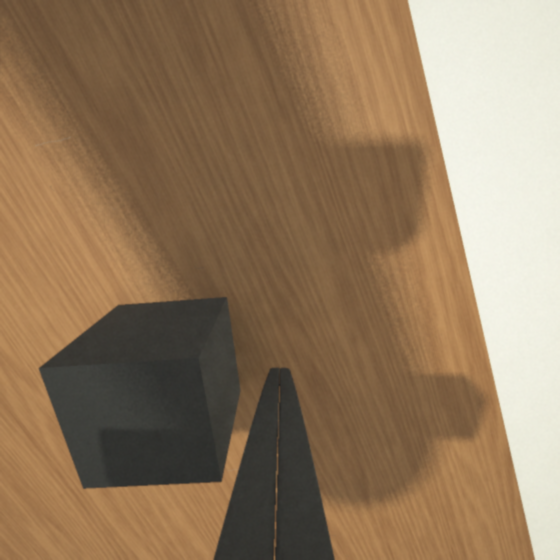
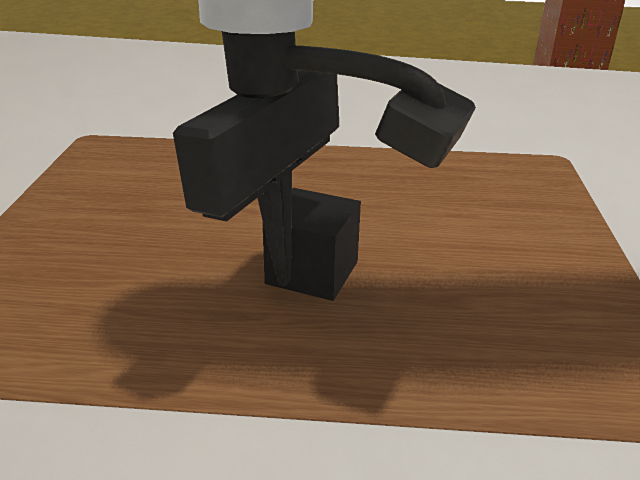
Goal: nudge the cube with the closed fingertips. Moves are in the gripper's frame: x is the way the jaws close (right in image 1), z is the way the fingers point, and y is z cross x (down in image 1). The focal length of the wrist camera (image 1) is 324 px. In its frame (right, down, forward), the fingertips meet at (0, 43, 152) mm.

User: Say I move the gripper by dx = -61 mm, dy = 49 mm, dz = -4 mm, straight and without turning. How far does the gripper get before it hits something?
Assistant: About 19 mm

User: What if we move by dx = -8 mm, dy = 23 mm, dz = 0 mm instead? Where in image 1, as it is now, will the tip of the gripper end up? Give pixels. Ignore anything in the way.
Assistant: (262, 408)

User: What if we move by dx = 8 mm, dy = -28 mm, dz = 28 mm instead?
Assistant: (297, 292)

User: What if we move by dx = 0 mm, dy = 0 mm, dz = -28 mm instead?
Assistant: (278, 417)

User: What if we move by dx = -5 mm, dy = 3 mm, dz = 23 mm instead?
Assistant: (271, 346)

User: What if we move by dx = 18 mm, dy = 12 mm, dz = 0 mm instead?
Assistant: (316, 391)

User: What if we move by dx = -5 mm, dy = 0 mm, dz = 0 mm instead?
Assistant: (269, 370)
